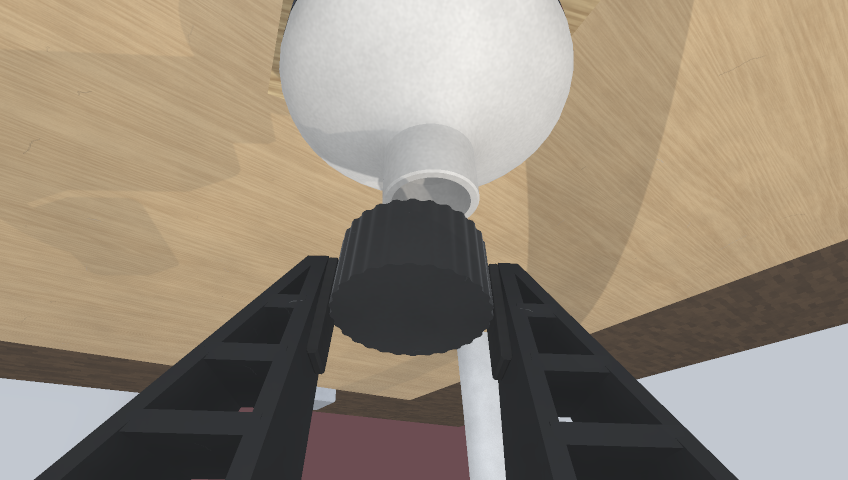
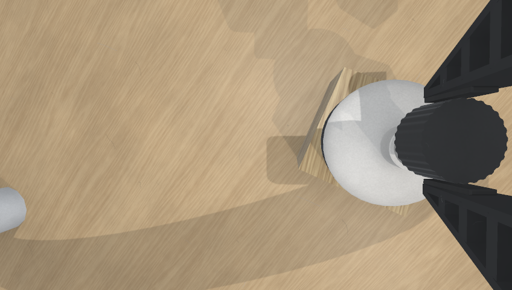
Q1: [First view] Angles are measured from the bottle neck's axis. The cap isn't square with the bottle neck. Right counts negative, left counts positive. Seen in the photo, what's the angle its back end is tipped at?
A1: 2°
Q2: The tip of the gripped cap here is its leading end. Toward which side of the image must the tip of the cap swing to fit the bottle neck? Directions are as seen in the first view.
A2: Left
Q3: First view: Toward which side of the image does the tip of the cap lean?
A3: Right
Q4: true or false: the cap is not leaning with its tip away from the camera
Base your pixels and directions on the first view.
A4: false
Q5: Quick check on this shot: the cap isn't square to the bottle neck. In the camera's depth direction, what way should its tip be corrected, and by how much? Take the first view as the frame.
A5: Toward the camera, 12°
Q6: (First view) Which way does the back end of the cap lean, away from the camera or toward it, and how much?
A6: Toward the camera, 12 degrees.
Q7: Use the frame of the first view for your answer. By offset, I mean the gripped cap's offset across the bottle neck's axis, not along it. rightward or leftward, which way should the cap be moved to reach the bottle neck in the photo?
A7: rightward
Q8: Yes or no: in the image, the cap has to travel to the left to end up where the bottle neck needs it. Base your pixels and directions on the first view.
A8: No
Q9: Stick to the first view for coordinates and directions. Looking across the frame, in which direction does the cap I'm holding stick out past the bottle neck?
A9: To the left.
